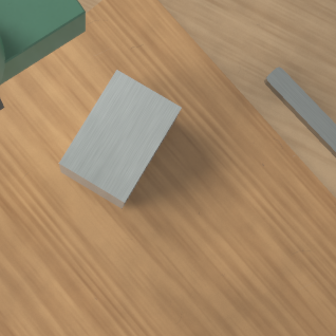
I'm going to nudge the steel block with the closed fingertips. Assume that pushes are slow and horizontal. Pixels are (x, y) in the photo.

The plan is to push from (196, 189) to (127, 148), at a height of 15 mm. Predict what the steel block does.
It slides along with almost no turn.

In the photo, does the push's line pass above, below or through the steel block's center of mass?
Through it

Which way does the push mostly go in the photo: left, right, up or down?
left
